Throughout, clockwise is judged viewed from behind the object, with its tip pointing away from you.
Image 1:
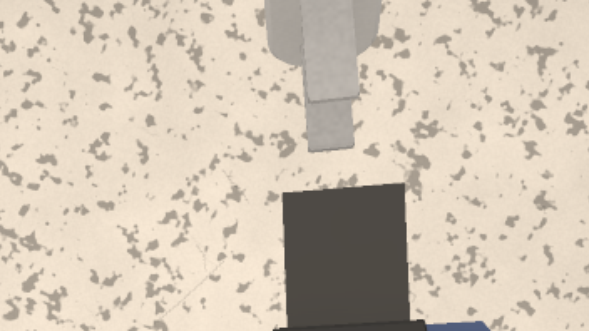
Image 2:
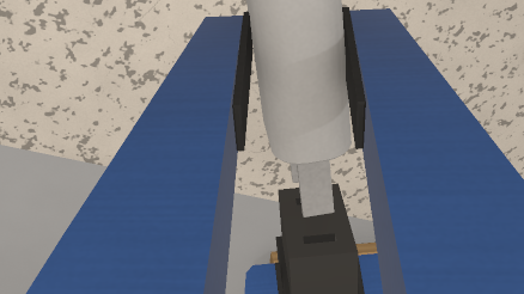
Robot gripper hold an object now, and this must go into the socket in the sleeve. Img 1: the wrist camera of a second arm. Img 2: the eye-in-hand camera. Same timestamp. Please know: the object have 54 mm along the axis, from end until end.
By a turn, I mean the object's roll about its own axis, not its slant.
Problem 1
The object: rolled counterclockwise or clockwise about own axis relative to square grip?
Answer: Counterclockwise
